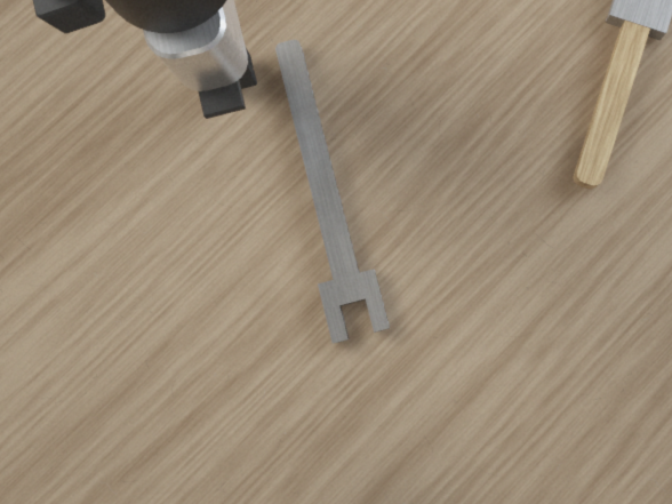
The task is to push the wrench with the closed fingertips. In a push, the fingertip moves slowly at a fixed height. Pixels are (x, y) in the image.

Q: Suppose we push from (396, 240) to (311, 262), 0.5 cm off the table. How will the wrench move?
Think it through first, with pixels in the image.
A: In the image, it goes mostly left.
The center of mass is at (326, 198).
The push's line passes below the center of mass.
Pushing left, below the center of mass, turns it clockwise.
Answer: It slides, and turns clockwise by about 20° (seen from above).
